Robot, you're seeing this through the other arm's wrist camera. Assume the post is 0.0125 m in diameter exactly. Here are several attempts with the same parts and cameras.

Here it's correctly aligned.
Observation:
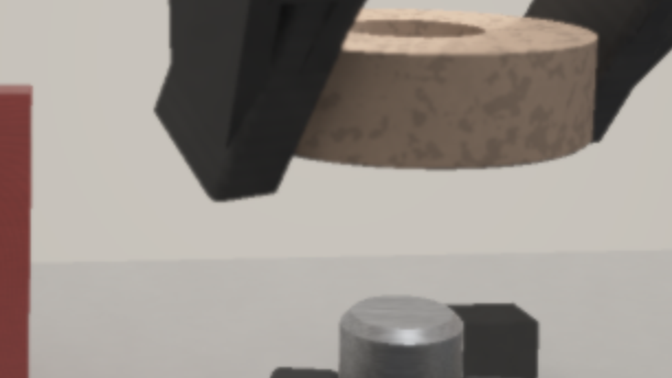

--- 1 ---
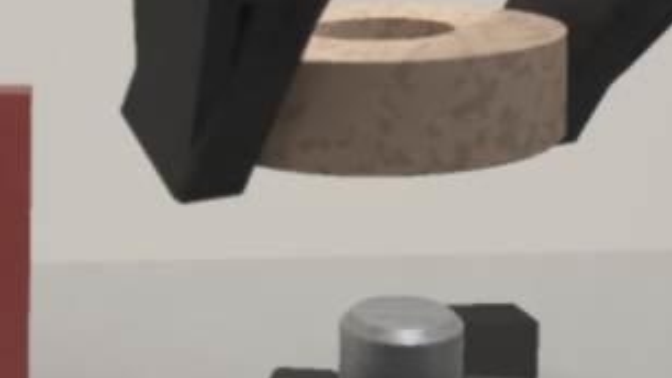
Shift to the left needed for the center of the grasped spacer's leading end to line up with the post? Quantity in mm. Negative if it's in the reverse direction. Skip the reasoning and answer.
-2.6
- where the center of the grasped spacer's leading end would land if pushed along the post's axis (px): (376, 313)
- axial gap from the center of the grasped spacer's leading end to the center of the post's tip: 18.7 mm

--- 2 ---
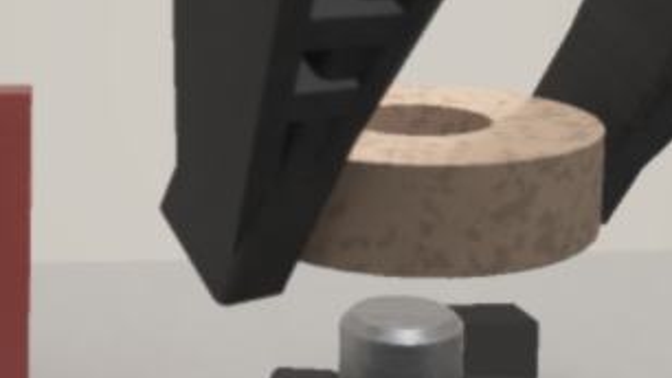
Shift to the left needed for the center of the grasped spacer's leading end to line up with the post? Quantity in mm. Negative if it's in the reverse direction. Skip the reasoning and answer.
1.0
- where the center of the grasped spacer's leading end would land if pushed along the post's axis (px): (411, 317)
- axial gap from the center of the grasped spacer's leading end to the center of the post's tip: 10.0 mm

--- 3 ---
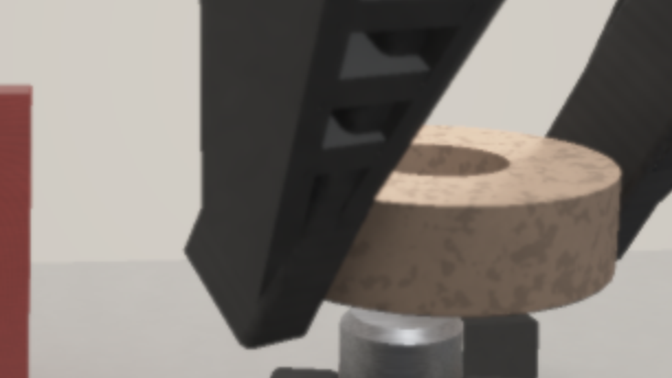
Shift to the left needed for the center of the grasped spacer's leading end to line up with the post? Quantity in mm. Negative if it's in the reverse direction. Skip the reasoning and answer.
2.9
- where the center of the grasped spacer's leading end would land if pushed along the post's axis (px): (430, 313)
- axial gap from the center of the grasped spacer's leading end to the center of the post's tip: 5.7 mm

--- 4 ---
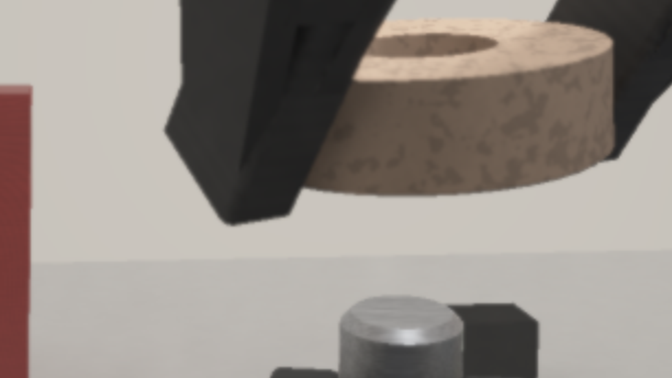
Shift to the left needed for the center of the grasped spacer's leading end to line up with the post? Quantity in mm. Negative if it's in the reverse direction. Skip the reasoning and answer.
1.8
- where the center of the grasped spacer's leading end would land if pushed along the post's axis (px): (419, 320)
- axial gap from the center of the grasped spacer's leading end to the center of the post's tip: 17.4 mm

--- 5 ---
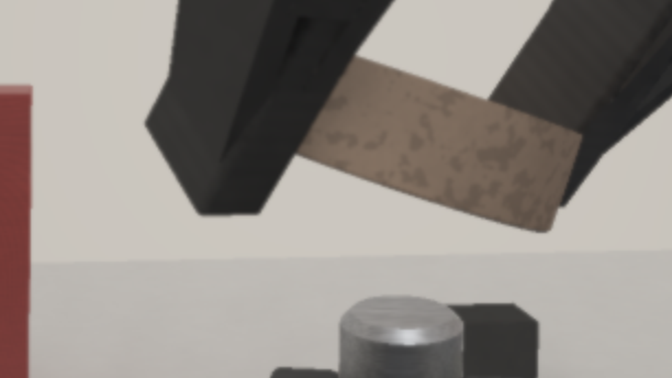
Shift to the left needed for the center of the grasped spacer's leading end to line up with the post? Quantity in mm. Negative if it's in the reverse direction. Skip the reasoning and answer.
-2.8
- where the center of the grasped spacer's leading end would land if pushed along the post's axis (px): (374, 306)
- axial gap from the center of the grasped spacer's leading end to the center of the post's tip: 13.9 mm
